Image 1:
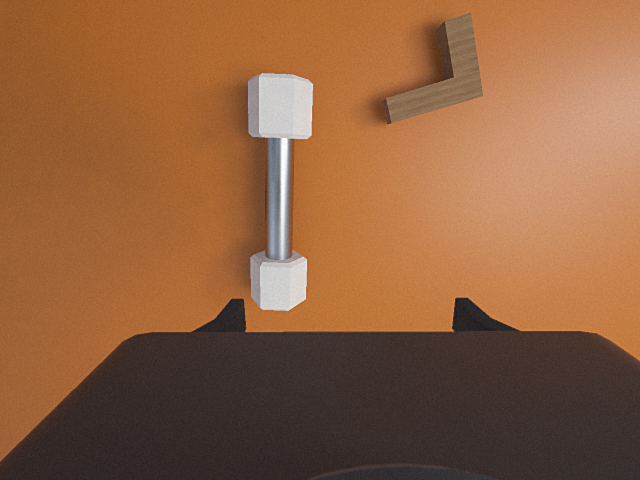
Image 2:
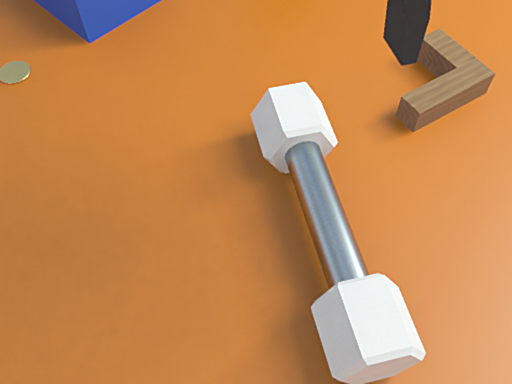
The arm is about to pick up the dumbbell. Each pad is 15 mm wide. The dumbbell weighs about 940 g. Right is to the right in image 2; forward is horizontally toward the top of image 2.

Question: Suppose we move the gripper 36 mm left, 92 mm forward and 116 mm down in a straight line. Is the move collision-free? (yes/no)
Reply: yes
